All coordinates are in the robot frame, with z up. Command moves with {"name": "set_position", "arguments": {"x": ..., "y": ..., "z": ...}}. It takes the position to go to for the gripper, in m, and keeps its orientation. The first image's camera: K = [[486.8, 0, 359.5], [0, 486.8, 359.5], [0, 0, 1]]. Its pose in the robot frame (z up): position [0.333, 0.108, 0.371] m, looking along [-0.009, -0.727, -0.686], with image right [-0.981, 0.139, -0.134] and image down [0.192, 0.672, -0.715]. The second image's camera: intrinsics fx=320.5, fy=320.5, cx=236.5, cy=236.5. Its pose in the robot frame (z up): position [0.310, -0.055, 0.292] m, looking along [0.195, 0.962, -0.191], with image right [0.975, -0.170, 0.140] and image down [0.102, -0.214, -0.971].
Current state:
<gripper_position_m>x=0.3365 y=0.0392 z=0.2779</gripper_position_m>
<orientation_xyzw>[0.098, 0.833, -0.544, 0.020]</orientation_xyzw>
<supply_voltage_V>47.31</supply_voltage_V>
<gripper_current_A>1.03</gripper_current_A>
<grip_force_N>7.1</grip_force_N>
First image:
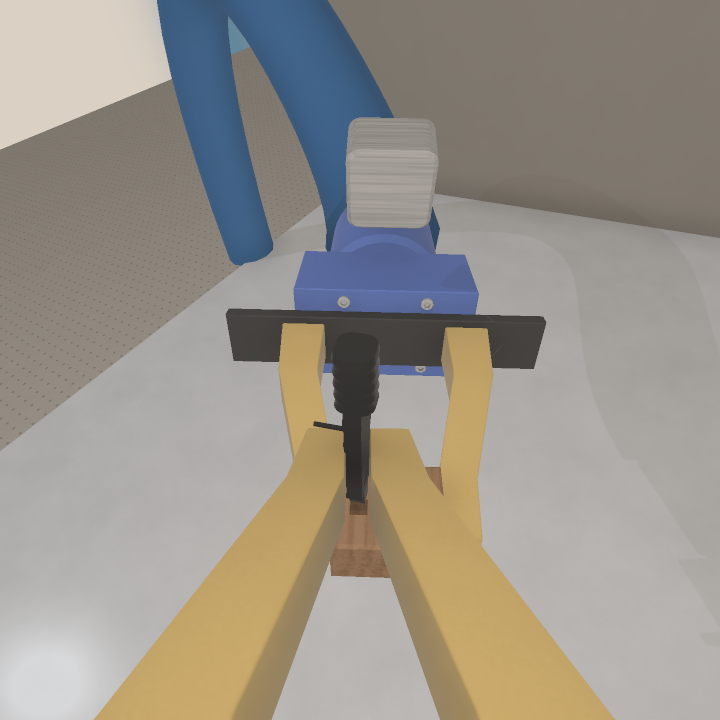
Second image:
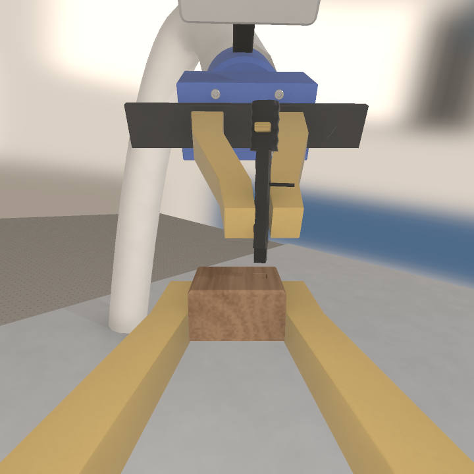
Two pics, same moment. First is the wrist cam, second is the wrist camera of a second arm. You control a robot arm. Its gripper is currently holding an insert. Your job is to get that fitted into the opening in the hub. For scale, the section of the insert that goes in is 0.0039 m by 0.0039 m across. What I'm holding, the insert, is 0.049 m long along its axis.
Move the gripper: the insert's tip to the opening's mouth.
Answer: {"name": "set_position", "arguments": {"x": 0.3372, "y": 0.0393, "z": 0.2730}}

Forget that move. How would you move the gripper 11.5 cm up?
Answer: {"name": "set_position", "arguments": {"x": 0.3365, "y": 0.0392, "z": 0.3929}}

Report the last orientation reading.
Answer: [0.098, 0.833, -0.544, 0.020]
